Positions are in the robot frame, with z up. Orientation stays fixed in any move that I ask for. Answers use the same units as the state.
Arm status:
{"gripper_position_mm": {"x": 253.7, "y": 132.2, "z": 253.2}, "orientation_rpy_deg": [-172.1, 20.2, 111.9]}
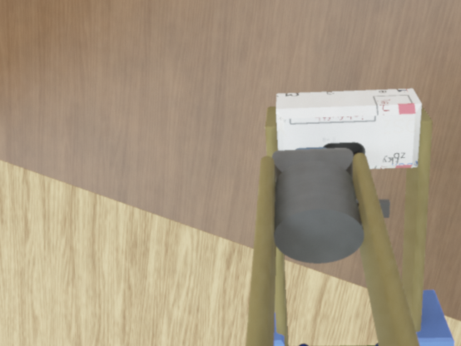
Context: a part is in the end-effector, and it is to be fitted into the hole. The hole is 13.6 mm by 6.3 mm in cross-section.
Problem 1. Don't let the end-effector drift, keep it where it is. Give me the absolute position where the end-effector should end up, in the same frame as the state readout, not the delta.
{"x": 253.7, "y": 132.2, "z": 253.2}
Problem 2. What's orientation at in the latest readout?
[-172.1, 20.2, 111.9]
